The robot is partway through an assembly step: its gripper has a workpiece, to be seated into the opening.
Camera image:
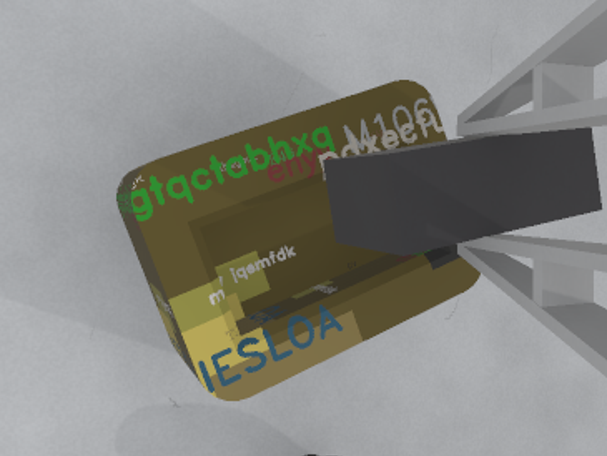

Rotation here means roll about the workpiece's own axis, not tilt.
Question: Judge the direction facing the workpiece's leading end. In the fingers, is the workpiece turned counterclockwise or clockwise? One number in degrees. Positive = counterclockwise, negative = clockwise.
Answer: -9.5
